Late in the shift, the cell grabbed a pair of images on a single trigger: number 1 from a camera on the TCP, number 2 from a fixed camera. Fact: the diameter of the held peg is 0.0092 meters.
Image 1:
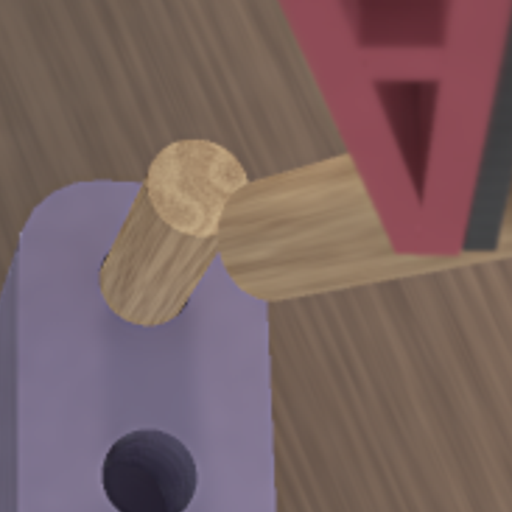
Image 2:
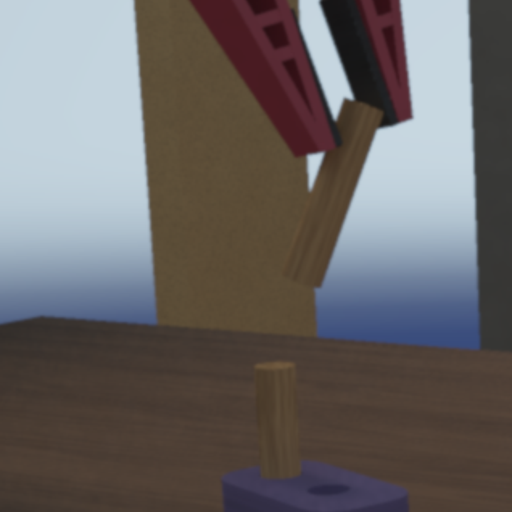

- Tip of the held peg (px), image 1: (268, 240)
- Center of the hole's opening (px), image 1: (149, 476)
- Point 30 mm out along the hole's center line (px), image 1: (216, 397)
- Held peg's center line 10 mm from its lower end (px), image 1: (347, 221)
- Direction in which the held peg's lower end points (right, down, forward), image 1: [-0.57, 0.08, 0.82]
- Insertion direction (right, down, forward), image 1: [-0.27, 0.28, 0.92]
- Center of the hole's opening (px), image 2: (328, 489)
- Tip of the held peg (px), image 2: (301, 281)
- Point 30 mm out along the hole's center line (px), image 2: (321, 358)
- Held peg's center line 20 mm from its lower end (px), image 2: (331, 196)
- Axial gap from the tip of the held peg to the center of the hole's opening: 46.4 mm
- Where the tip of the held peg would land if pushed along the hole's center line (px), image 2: (312, 483)
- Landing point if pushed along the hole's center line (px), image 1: (154, 399)
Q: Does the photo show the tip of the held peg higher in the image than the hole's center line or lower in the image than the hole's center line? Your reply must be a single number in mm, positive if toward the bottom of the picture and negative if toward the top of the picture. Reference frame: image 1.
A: -7.9
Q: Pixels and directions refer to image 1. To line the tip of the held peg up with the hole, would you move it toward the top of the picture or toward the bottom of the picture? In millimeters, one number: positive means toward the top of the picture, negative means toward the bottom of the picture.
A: -7.9
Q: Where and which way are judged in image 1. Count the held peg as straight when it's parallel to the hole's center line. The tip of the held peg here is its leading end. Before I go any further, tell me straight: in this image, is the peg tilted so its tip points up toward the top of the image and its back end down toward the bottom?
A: Yes
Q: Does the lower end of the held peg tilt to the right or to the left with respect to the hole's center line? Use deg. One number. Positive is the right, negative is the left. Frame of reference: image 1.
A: -20
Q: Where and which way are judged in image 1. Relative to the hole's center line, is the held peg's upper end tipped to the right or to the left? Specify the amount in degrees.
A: 20° right
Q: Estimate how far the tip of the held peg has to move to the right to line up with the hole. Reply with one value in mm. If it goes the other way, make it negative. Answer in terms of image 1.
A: -0.2
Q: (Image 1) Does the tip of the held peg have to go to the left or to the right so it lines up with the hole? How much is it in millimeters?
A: 0.2 mm left
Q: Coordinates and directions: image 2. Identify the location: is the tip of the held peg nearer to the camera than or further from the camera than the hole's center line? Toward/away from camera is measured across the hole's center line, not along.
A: Further
